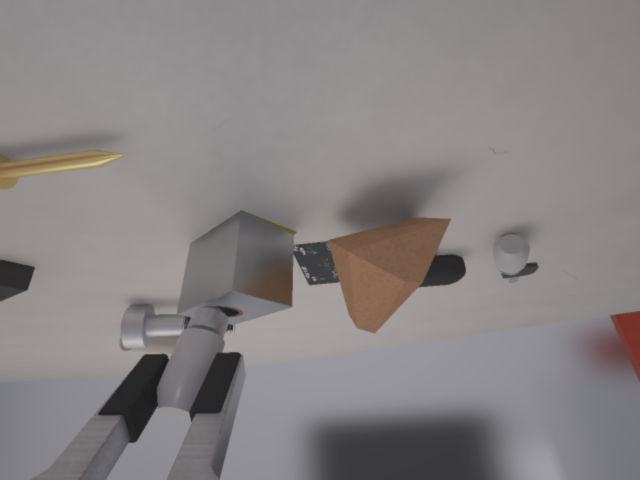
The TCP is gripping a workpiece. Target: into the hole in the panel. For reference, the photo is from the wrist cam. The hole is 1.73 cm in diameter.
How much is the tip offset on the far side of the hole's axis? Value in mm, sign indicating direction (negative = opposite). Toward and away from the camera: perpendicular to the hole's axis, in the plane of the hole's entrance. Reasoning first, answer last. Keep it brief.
Tip at (213, 312), hole at (221, 312)
Gap along the axis ≈ 3.0 mm
Pushed straight in, it lands at (213, 306)
Its miss has a component of 4.9 px towards the camera
Scale that way ≈ 0.54 px/mm
Offset = 4.9 / 0.54 = 9.1 mm
=> -9.1

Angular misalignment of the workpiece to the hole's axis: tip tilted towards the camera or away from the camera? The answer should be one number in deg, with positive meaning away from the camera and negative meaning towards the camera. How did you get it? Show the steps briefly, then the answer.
If it were straight, the workpiece would be seen about 75° from end-on
It's seen about 61° from end-on
Its rear end leans 75 - 61 = 14° towards the camera, so its tip points away from the camera
=> +14

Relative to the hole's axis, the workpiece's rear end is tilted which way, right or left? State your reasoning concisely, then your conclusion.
Tip at (213, 312)
30 mm back along its center line: (189, 375)
If it were straight, that would be at (203, 380)
The difference has a component of 14.1 px left
At about 2.48 px/mm, that's 14.1 / 2.48 = 5.7 mm
Its rear end leans asin(5.7 / 30) = 11° that way, so its tip points right
=> Left

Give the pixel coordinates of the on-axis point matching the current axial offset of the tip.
(221, 317)
